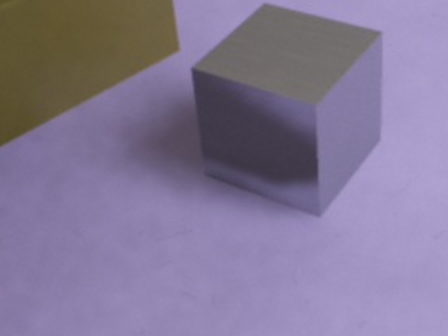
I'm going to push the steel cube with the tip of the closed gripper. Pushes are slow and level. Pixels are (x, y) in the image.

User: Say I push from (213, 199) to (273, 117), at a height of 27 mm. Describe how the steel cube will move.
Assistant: It slides along with almost no turn.

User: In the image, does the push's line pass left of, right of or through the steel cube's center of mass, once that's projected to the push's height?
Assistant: Through it

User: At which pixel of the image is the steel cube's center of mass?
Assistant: (291, 105)

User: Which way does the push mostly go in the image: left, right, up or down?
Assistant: up
